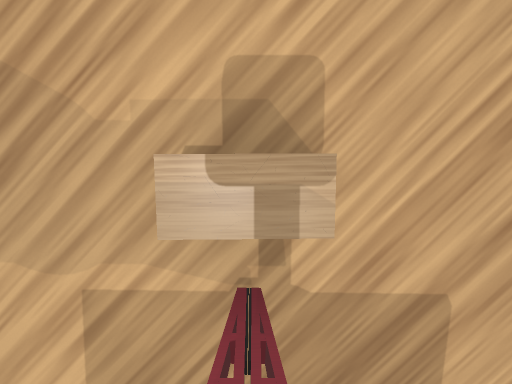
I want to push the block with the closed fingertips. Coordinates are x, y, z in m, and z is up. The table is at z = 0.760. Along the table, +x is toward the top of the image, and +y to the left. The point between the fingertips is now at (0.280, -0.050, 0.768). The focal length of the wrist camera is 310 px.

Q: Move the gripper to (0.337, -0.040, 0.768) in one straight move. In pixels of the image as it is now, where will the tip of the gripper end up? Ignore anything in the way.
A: (224, 160)

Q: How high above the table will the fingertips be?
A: 0.008 m

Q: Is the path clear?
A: No.

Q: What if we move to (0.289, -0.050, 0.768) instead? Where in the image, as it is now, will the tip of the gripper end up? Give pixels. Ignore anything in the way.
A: (248, 273)
